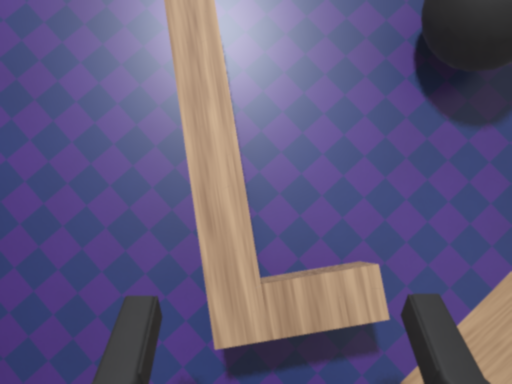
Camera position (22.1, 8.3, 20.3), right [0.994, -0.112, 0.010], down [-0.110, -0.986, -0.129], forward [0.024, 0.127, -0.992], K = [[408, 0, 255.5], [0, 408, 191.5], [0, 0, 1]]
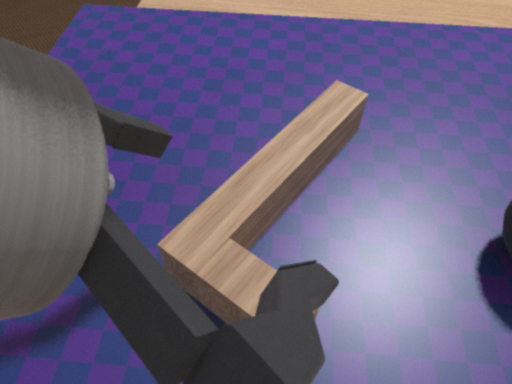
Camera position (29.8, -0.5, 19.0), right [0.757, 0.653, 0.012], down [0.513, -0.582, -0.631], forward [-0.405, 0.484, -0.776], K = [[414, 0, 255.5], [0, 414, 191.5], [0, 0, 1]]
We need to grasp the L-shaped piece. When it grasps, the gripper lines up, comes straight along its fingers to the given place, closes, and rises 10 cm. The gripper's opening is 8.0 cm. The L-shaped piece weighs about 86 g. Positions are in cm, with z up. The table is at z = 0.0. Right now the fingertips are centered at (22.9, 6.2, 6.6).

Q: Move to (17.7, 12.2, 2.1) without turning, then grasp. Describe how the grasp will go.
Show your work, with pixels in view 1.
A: Open fingertips: (55, 169) and (233, 168)
Their height above the table: 2.1 cm
Way in: a finger hits the L-shaped piece at (247, 205).
Answer: A finger hits the L-shaped piece on the way in.

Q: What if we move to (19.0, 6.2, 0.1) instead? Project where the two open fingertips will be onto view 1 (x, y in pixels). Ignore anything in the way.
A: (108, 295) and (274, 294)

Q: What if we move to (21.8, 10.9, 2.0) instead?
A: (149, 188) and (325, 187)
